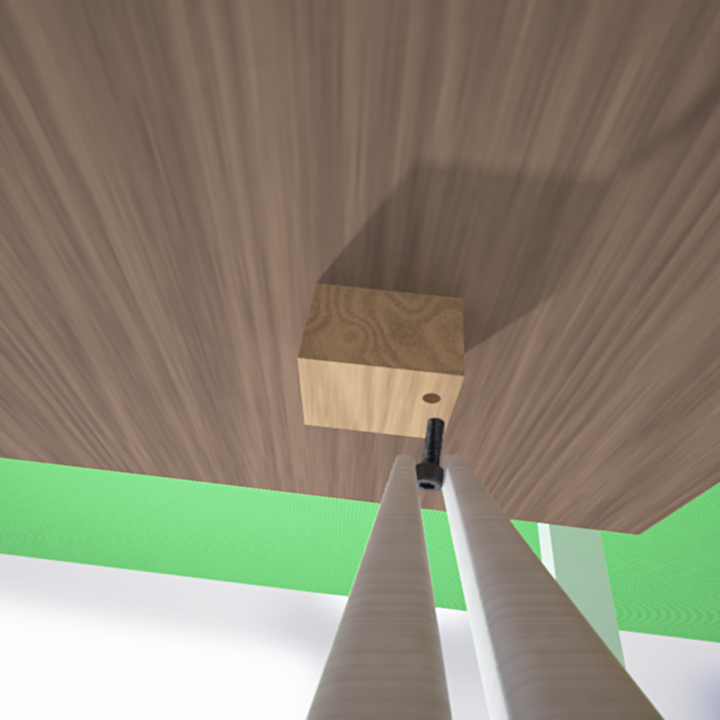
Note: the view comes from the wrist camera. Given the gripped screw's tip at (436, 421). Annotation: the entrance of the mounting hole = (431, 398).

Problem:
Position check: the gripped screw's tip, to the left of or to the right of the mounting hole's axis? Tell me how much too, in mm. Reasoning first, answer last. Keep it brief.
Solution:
Tip at (436, 421), mounting hole at (431, 398)
Gap along the axis ≈ 12.0 mm
Pushed straight in, it lands at (436, 392)
Its miss has a component of 5.1 px right
Scale that way ≈ 2.9 px/mm
Offset = 5.1 / 2.9 = 1.8 mm
So: 1.8 mm right
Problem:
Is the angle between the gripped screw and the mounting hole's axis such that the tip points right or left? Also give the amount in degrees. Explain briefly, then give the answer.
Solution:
Tip at (436, 421)
20 mm back along its center line: (428, 477)
If it were straight, that would be at (435, 478)
The difference has a component of 7.0 px left
At about 3.31 px/mm, that's 7.0 / 3.31 = 2.1 mm
Its back end leans asin(2.1 / 20) = 6° that way, so its tip points right
So: 6° right
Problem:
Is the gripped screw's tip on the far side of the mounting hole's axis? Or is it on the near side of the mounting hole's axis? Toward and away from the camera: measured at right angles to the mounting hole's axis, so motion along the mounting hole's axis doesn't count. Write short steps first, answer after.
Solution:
Tip at (436, 421), mounting hole at (431, 398)
Gap along the axis ≈ 12.0 mm
Pushed straight in, it lands at (436, 392)
Its miss has a component of 6.4 px to the near side
Scale that way ≈ 1.64 px/mm
Offset = 6.4 / 1.64 = 3.9 mm
So: near side
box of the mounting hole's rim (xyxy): [422, 393, 441, 403]
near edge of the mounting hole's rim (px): (431, 393)
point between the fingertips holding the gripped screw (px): (427, 470)
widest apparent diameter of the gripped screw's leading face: 18 px
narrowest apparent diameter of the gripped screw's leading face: 9 px
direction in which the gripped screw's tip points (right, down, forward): [0.21, -0.77, 0.60]
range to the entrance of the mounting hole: 17.2 cm
